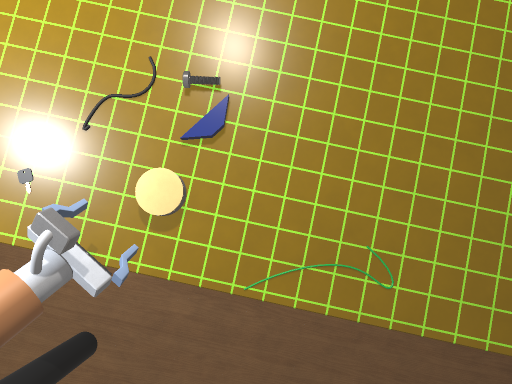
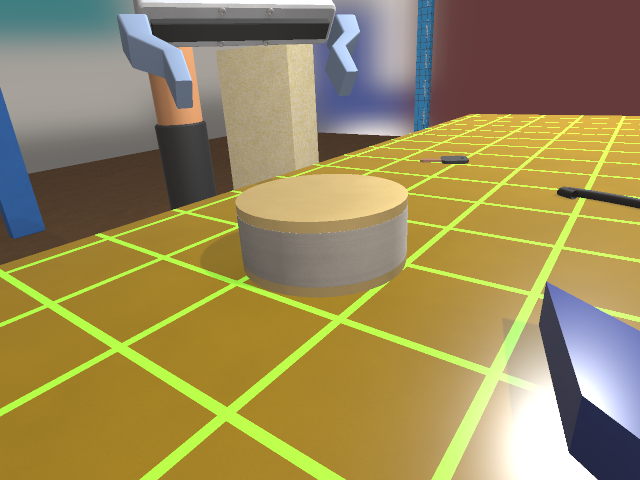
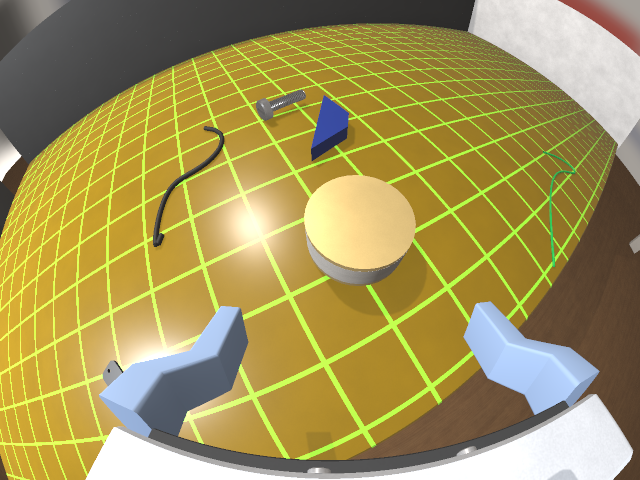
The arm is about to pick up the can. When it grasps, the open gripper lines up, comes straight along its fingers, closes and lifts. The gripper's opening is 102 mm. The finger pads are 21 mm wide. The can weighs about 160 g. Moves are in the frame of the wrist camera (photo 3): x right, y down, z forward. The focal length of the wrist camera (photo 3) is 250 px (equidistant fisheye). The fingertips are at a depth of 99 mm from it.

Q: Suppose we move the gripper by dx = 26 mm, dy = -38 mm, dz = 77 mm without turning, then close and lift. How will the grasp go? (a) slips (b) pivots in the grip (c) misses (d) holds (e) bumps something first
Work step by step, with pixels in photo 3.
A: Open fingertips: [311, 239] and [445, 240]
Their height above the table: 33 mm
Way in: a finger hits the can at [310, 239].
Answer: e
